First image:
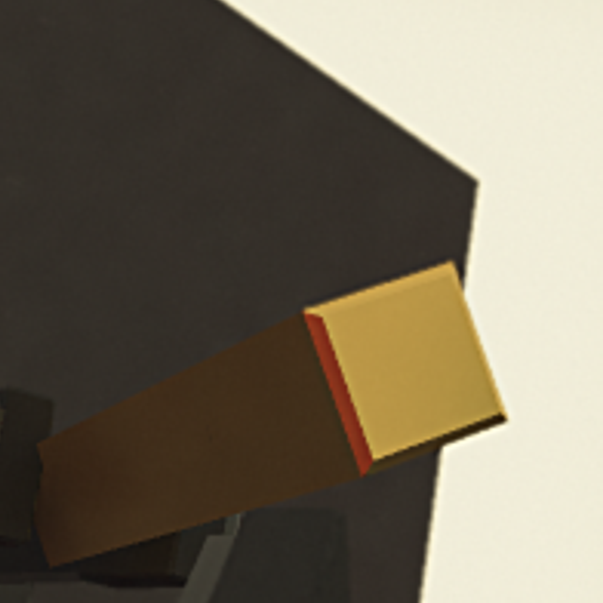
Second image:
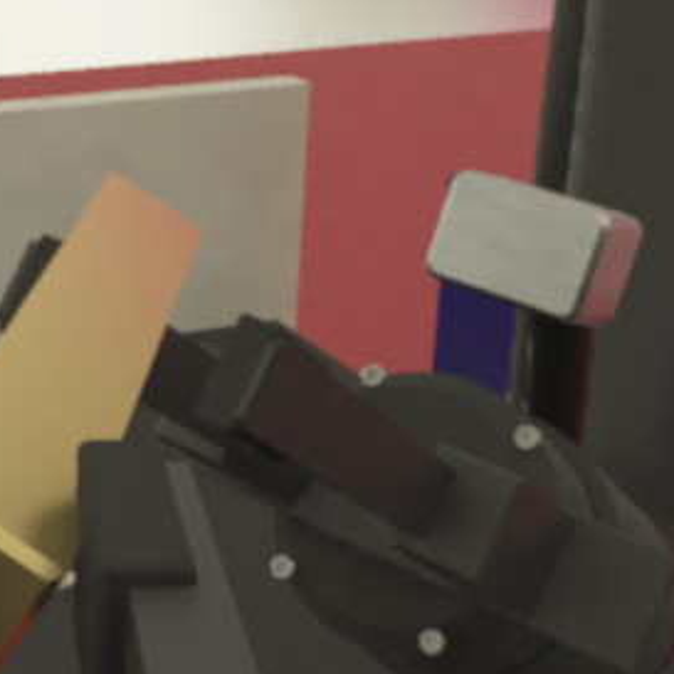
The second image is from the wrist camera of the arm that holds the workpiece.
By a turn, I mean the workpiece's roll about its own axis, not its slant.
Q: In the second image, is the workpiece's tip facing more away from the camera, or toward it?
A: Away
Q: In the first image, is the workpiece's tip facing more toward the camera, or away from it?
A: Toward
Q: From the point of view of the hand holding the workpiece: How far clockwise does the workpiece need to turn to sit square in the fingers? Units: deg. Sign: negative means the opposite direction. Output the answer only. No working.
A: -31
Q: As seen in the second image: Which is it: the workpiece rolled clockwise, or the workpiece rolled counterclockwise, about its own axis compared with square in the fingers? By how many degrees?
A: 31° clockwise
